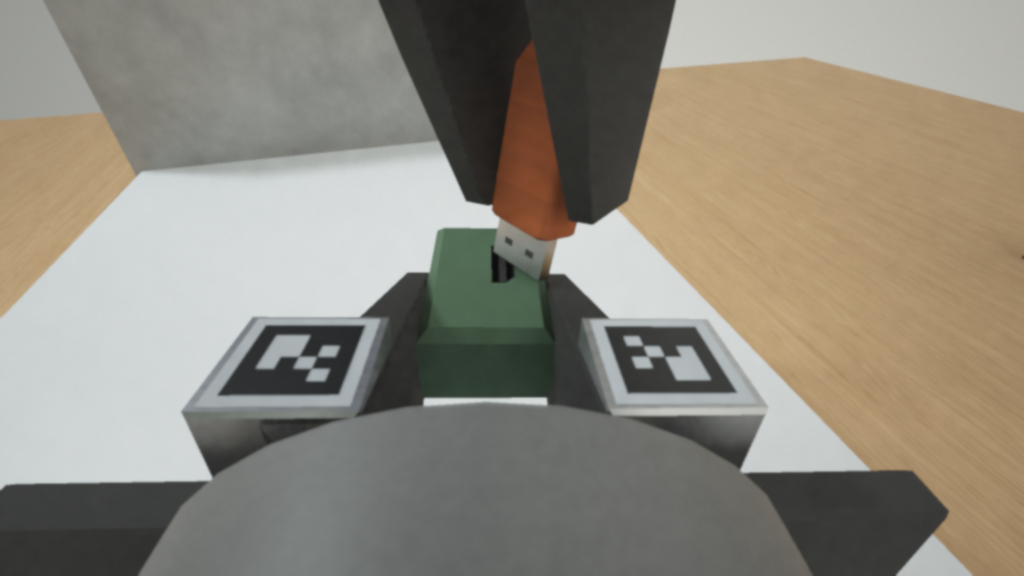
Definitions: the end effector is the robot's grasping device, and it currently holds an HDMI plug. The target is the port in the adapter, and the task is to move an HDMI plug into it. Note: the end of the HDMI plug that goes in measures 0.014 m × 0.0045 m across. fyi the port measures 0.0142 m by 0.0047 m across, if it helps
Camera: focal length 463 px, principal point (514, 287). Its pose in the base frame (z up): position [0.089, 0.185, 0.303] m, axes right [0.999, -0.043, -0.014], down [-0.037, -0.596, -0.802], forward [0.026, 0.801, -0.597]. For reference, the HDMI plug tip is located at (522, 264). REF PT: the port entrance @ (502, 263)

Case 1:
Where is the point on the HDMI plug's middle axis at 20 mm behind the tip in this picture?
(543, 168)
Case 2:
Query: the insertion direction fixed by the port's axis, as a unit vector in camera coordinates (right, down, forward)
[-0.04, 0.81, 0.59]
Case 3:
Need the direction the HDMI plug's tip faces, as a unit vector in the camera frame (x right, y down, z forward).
[-0.18, 0.87, 0.47]
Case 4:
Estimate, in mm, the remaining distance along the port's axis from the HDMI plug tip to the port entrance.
1 mm
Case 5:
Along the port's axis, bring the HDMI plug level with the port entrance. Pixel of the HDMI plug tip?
(522, 267)
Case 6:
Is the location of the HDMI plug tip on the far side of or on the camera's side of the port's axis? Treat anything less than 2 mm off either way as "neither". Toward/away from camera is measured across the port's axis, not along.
neither
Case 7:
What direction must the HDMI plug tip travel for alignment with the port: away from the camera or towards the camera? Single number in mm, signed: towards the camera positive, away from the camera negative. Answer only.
-1
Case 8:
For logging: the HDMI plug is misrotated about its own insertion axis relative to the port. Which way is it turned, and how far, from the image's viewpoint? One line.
counterclockwise 38 degrees
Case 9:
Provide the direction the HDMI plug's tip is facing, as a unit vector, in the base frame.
[-0.20, -0.13, -0.97]
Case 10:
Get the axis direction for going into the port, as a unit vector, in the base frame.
[-0.06, -0.01, -1.00]
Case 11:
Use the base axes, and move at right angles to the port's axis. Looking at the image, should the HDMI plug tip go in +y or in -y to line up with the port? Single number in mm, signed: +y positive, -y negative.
2
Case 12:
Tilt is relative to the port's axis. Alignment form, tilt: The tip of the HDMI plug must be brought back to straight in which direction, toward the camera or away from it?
The tip must be brought back 8° away from the camera.
